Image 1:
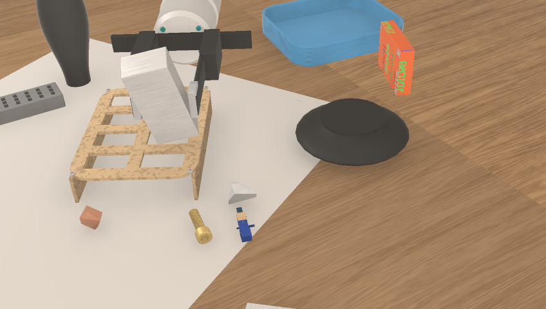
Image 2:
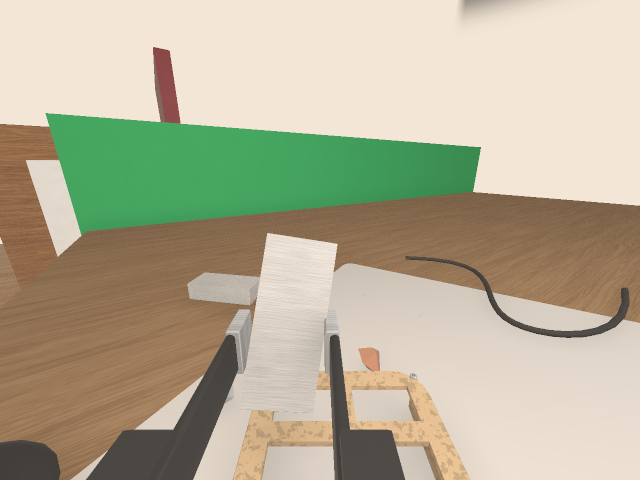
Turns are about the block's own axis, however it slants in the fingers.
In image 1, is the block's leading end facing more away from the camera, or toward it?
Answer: Away

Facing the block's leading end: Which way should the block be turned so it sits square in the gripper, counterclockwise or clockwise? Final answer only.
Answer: Counterclockwise
